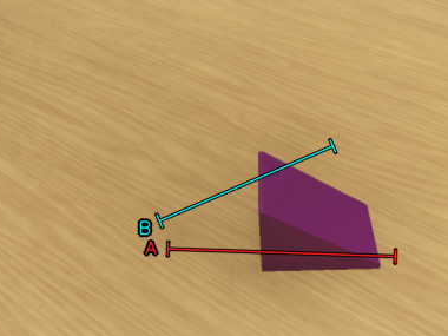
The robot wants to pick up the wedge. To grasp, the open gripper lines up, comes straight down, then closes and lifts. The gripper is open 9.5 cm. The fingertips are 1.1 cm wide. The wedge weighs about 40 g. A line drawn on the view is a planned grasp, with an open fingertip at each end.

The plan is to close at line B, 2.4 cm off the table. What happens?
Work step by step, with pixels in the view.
Open fingertips: [159, 220] and [332, 146]
Way in: clear.
The fingers overlap it by 1.2 cm from their tips.
They meet a corner or a slope.
That's too steep for friction to hold.
Answer: It slips out as the fingers close.
